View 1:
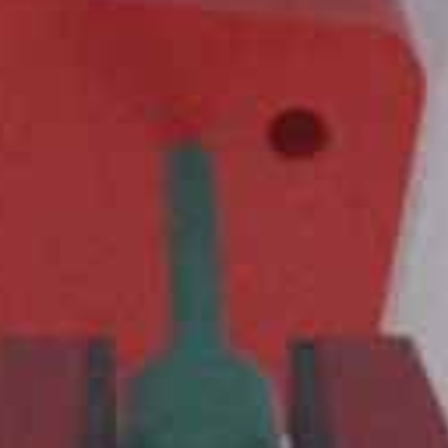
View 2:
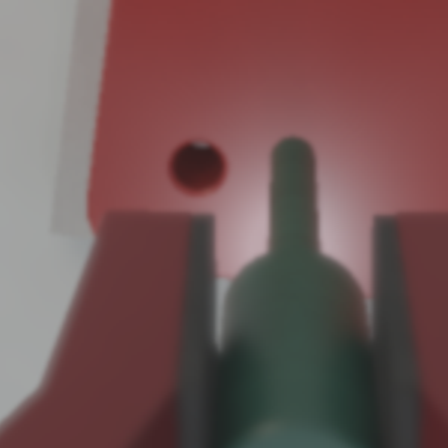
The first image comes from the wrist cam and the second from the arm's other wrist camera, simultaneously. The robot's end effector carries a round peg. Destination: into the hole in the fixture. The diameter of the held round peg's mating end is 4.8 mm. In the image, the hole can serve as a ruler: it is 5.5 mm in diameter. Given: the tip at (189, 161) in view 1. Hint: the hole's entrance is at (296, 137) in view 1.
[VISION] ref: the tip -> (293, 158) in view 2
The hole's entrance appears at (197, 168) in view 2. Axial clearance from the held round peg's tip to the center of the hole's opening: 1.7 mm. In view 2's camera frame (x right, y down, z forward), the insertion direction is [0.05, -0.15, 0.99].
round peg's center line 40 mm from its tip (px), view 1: (198, 425)
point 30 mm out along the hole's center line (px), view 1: (320, 309)
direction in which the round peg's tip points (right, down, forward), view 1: [0.03, -0.34, 0.94]
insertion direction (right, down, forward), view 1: [0.04, -0.32, 0.95]
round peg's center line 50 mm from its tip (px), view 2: (295, 385)
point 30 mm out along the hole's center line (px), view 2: (183, 293)
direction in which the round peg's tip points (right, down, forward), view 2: [0.06, -0.13, 0.99]
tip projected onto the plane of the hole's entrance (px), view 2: (292, 152)
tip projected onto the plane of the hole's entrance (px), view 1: (189, 153)

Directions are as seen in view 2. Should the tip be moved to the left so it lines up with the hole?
yes

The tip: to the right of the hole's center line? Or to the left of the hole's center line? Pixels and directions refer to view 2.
right

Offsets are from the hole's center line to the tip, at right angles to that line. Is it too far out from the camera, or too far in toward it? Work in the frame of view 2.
Too far in toward the camera, 2.2 mm.

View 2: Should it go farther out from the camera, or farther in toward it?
Farther out from the camera, 2.2 mm.

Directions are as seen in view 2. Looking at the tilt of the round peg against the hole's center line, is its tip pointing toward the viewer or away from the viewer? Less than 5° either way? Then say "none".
none
